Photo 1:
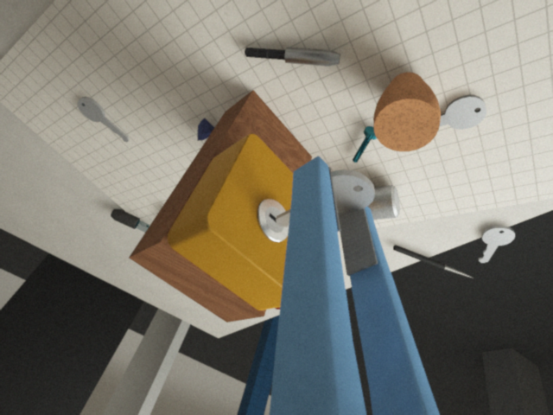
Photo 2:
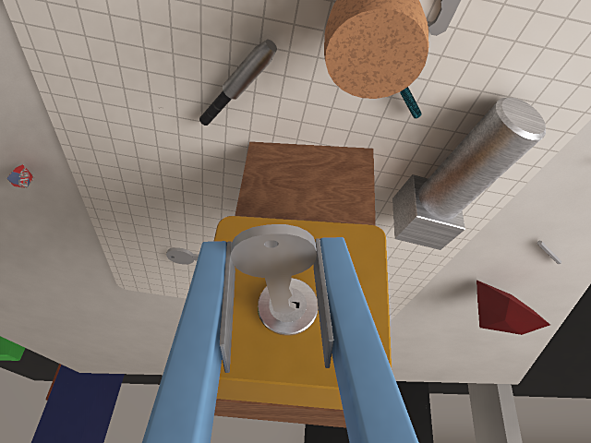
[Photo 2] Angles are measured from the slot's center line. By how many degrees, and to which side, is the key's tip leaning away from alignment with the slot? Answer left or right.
3 degrees, right
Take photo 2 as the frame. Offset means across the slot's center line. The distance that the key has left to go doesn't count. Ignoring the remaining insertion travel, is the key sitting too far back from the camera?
No.
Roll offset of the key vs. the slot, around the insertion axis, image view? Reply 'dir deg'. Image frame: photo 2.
ccw 8
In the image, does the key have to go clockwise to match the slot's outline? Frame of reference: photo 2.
Yes.
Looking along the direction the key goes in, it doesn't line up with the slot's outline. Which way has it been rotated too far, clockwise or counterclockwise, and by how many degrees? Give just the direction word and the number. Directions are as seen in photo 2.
counterclockwise 8
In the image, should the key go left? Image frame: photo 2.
No
